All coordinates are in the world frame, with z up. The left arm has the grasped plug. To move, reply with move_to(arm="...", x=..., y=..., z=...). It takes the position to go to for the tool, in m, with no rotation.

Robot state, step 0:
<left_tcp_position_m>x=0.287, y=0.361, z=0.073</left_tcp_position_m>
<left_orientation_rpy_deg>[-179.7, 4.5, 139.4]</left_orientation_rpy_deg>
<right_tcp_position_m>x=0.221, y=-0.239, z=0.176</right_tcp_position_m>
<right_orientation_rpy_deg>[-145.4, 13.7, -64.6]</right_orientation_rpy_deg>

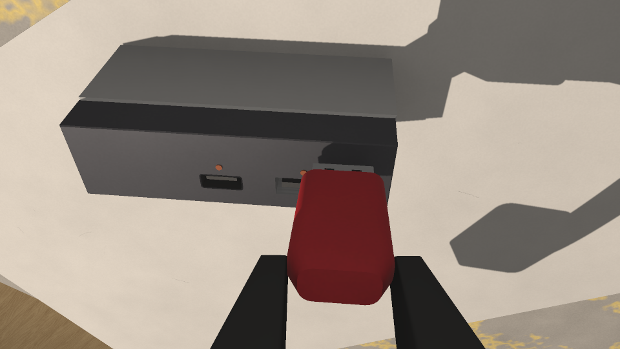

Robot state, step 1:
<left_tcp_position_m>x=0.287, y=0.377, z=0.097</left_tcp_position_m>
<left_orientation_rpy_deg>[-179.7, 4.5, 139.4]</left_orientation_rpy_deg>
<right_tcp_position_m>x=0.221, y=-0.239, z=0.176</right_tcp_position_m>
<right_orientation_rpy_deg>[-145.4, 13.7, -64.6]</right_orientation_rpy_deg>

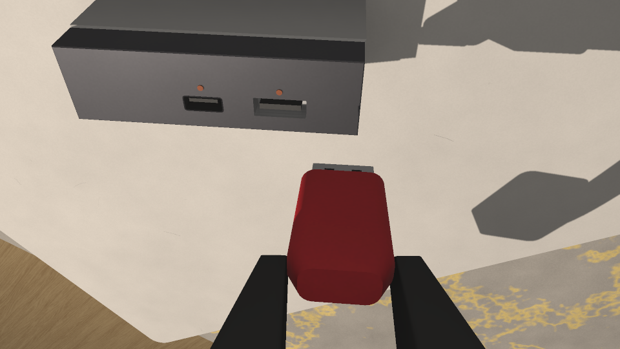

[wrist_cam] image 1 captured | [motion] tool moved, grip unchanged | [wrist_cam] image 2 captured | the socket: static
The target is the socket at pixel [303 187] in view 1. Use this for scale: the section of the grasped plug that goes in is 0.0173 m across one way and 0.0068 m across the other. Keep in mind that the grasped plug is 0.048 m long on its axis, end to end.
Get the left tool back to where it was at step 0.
move_to(arm="left", x=0.287, y=0.361, z=0.073)
